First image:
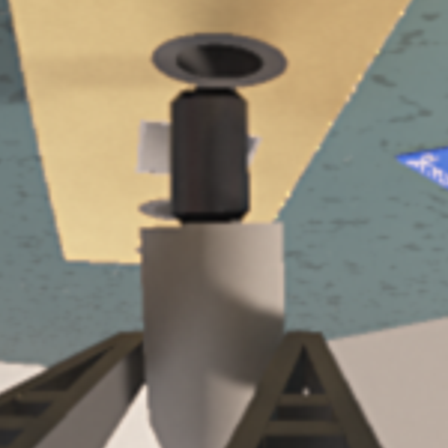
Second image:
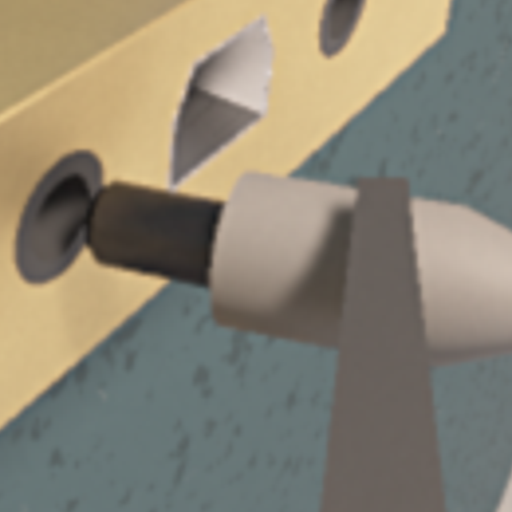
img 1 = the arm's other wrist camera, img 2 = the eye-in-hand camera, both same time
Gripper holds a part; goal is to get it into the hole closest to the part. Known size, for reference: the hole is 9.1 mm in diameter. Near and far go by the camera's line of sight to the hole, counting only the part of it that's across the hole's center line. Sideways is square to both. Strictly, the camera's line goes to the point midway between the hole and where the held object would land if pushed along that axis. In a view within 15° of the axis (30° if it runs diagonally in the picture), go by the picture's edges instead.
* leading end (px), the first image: (208, 90)
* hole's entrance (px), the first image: (219, 62)
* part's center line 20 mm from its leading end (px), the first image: (212, 283)
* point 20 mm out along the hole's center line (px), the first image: (209, 252)
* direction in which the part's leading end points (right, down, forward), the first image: [-0.02, -1.00, -0.09]
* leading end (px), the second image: (96, 219)
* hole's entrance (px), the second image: (61, 218)
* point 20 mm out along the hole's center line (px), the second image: (242, 303)
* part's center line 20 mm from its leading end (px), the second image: (299, 260)
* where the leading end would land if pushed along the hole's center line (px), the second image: (78, 211)
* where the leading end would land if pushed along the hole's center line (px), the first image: (209, 71)
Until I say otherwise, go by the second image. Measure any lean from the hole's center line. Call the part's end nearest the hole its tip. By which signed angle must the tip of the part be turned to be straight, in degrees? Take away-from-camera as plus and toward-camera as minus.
+6°
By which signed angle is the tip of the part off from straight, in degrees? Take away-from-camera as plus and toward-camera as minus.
-6°
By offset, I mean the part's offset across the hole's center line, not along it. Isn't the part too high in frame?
Yes
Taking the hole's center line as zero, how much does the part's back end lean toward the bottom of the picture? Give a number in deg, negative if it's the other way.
-13
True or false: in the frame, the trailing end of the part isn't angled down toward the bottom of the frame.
True
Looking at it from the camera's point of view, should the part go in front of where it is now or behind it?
front
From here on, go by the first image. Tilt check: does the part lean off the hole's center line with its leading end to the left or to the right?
left
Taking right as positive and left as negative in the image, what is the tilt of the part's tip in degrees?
-4°
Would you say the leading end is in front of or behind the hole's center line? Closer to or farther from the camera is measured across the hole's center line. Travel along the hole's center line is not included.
behind
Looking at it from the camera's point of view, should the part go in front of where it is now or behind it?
front
